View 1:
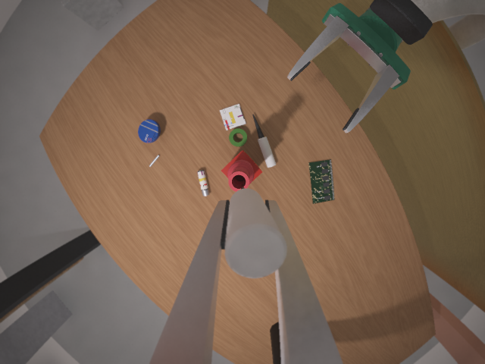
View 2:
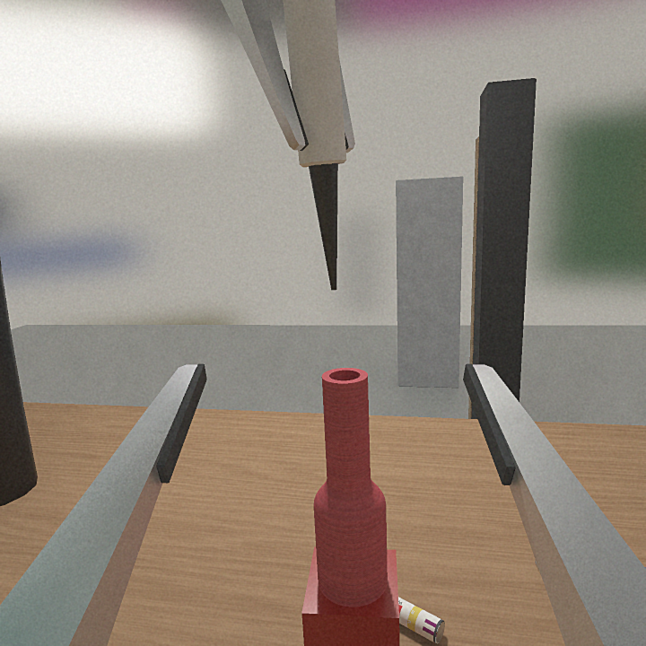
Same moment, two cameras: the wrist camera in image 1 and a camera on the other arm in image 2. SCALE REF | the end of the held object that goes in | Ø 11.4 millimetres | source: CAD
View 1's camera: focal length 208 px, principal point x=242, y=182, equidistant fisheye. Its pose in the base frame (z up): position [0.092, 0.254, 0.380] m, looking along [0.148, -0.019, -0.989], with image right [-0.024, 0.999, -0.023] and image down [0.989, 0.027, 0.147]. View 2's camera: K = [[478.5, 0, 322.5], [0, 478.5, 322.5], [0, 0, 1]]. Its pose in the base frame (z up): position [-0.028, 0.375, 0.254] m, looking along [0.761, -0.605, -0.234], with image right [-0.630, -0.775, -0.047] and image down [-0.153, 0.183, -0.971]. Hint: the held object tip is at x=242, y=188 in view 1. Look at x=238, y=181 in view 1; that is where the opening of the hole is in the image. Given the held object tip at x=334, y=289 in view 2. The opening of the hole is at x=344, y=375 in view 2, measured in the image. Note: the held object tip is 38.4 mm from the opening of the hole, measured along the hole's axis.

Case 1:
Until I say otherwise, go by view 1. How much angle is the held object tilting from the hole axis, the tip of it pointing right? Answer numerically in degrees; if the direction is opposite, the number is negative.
-3
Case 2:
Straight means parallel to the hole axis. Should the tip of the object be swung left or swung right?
It should be swung right.
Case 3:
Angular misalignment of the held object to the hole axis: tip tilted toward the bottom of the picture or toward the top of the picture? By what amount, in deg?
0°
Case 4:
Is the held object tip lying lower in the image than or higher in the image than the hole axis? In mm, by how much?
Higher, 0.5 mm
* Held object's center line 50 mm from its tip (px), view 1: x=246, y=204
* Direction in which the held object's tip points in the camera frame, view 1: [-0.04, -0.15, 0.99]
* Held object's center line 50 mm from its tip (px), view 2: x=322, y=161
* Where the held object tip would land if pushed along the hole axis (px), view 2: x=337, y=378
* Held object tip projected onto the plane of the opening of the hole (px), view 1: x=243, y=181
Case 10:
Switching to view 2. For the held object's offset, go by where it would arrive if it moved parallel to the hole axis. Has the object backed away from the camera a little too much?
No
